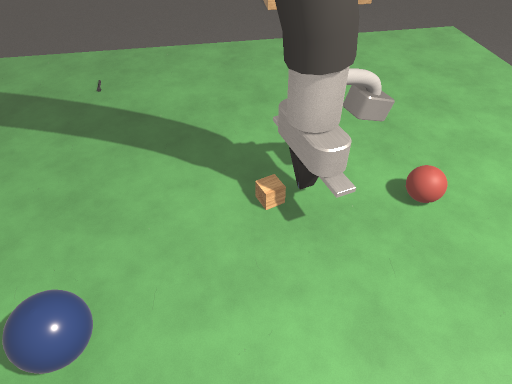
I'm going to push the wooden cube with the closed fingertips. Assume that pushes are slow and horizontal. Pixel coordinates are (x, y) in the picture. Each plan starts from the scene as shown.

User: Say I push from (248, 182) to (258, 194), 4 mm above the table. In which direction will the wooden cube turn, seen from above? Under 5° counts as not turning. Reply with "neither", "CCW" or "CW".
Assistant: CCW

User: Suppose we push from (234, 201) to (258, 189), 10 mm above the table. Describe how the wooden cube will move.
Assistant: It slides, and turns clockwise by about 30° (seen from above).

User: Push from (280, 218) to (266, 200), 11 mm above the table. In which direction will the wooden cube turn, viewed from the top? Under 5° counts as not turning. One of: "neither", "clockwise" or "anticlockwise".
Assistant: clockwise

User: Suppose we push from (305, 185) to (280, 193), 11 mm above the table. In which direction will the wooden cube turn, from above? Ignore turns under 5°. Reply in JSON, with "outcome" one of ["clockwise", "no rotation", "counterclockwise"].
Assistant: {"outcome": "clockwise"}
